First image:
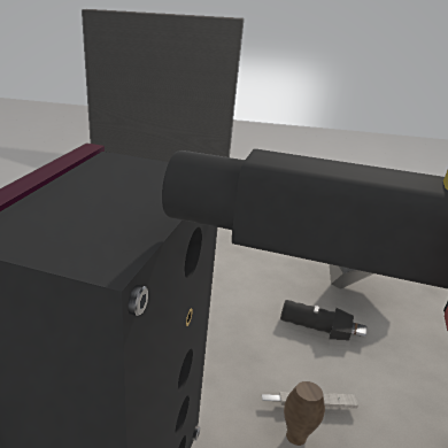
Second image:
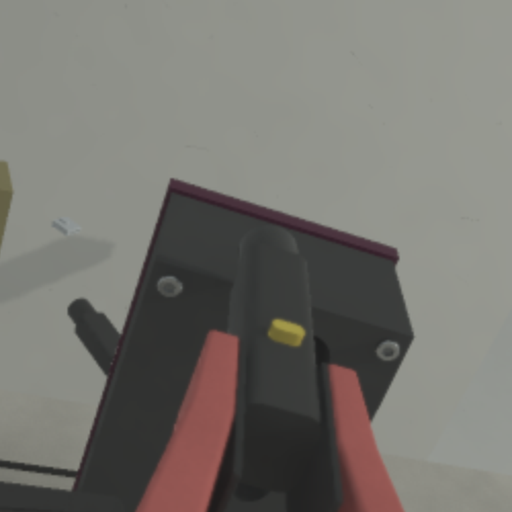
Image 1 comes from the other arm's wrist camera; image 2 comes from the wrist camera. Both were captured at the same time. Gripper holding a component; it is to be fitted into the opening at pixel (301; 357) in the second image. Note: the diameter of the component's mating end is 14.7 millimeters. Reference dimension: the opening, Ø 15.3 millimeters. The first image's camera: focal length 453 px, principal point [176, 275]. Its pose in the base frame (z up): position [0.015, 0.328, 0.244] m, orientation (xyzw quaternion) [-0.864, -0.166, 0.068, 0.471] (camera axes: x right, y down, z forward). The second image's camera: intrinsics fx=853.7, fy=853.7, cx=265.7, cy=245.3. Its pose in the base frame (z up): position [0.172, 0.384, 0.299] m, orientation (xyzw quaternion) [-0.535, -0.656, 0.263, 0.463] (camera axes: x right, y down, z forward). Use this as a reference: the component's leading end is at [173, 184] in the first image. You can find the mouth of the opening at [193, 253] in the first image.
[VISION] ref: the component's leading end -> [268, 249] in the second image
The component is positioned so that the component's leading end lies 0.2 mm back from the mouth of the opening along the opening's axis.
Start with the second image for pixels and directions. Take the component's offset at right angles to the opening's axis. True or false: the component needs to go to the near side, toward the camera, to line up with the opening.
False

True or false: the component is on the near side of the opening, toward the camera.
True

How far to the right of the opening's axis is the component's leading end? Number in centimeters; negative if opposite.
-0.76

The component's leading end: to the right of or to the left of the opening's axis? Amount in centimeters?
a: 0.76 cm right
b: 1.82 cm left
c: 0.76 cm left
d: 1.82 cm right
c
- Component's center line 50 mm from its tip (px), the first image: [421, 228]
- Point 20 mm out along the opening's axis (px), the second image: [304, 403]
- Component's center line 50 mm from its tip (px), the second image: [268, 367]
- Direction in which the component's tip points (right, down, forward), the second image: [0.00, -0.46, 0.89]
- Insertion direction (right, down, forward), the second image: [0.00, -0.46, 0.89]
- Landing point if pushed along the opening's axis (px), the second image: [268, 249]
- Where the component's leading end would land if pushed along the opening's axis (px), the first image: [173, 183]
